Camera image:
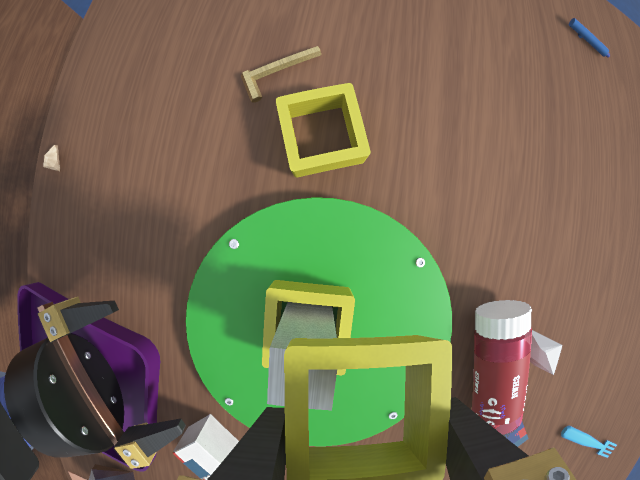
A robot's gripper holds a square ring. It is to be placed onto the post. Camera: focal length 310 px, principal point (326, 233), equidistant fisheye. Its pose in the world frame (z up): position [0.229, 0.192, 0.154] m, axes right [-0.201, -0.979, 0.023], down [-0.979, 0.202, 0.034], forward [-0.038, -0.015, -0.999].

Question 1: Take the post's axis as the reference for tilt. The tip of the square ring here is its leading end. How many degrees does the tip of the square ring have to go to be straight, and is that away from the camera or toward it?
16°, toward the camera
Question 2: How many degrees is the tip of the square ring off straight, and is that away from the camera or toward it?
16°, away from the camera
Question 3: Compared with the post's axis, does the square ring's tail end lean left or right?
Right
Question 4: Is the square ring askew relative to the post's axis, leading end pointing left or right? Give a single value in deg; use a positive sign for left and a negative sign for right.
+3
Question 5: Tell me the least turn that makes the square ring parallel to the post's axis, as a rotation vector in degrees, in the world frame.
[-6, -15, 0]
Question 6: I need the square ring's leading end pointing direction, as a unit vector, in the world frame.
[-0.26, 0.10, -0.96]
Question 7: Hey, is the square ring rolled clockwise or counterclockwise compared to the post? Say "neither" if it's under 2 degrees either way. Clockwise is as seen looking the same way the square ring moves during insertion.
Counterclockwise
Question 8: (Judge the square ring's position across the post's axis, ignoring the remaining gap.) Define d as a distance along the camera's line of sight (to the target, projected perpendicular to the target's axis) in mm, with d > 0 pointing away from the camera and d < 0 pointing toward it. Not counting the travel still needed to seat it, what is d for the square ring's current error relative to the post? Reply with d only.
2.8
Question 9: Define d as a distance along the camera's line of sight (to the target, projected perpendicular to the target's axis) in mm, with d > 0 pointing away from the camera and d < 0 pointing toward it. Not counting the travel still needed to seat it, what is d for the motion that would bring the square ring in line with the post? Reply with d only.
-2.8
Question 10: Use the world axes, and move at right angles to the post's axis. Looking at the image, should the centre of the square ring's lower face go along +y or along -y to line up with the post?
+y
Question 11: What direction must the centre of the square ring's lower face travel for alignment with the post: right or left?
Left
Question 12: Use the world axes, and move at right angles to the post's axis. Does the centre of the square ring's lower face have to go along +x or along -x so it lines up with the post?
+x
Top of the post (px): (301, 380)
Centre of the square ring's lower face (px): (357, 402)
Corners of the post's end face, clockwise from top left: (269, 347), (339, 354), (331, 410), (267, 404)
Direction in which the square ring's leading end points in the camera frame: [-0.07, 0.24, 0.97]
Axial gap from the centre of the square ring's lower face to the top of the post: 10.9 mm
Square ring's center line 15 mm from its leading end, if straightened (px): (363, 431)
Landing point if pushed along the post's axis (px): (353, 385)
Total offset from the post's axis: 17.4 mm
